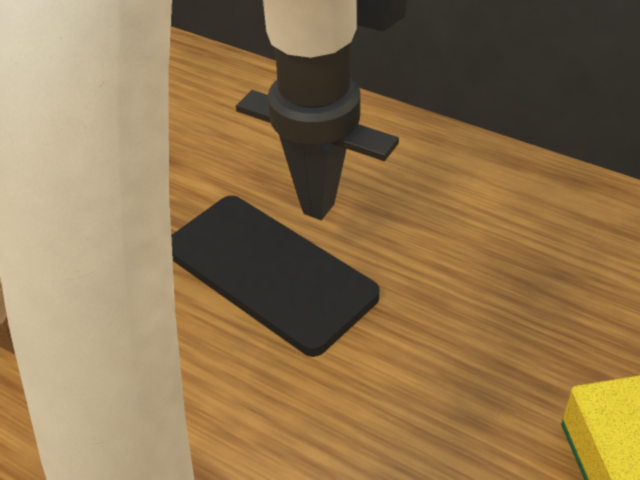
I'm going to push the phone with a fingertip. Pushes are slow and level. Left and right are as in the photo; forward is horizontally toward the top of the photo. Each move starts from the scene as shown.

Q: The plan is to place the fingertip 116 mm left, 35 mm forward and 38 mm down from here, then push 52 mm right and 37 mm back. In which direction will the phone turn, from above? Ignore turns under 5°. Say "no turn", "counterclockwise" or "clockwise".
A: no turn

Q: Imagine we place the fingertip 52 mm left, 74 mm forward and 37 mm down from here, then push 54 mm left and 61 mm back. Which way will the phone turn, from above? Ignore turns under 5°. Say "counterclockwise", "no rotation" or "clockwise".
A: counterclockwise

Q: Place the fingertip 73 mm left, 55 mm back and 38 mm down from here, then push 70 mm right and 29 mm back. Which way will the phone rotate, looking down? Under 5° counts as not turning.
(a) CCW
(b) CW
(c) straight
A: a

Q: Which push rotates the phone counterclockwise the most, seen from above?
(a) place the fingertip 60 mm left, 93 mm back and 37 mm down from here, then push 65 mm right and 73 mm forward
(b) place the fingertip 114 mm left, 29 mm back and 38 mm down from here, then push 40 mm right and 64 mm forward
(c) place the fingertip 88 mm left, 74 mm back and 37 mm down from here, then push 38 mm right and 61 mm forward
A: (a)

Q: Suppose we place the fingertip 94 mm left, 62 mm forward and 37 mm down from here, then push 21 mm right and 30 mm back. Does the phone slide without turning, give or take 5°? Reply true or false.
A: true
